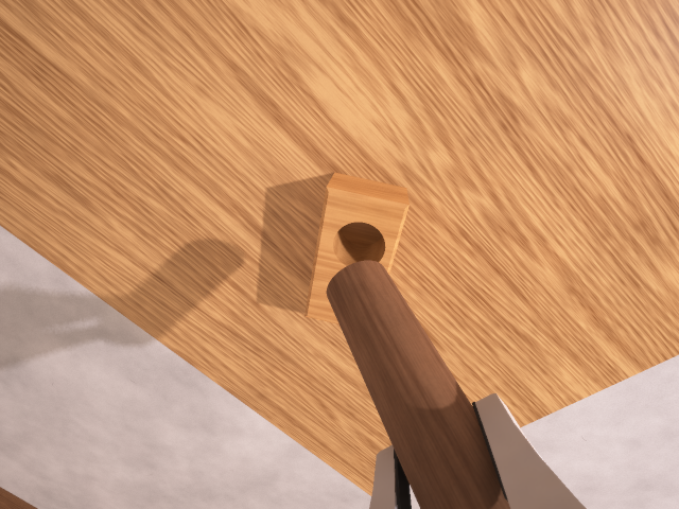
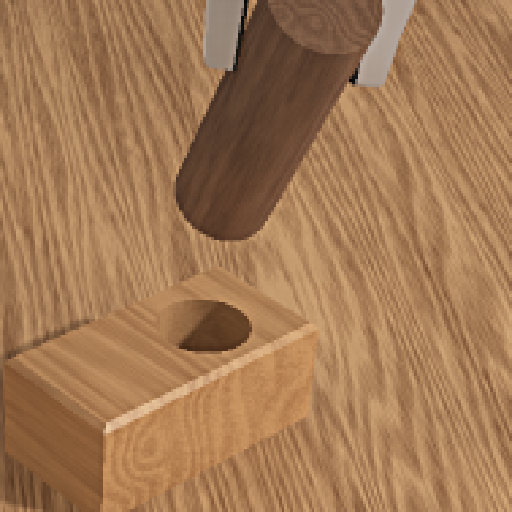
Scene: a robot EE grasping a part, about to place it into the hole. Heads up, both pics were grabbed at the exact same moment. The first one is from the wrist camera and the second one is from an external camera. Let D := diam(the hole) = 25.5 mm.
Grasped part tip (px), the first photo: (356, 284)
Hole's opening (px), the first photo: (359, 246)
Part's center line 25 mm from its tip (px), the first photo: (384, 336)
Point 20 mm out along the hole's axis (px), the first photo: (355, 265)
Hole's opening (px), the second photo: (203, 325)
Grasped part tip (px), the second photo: (223, 195)
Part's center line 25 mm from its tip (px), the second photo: (251, 142)
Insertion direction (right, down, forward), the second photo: [-0.06, 0.72, 0.69]
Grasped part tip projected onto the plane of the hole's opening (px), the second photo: (213, 325)
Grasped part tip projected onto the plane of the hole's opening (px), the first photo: (363, 243)
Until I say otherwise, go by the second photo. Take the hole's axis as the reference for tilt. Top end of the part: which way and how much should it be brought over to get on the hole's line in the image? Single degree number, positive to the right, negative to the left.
-13°
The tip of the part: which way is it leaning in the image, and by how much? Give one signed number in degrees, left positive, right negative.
13°
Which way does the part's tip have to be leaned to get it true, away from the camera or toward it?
Toward
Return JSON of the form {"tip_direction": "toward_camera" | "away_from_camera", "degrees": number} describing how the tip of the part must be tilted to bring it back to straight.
{"tip_direction": "toward_camera", "degrees": 31}
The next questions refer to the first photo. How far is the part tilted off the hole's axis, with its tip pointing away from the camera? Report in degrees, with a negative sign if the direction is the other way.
-16
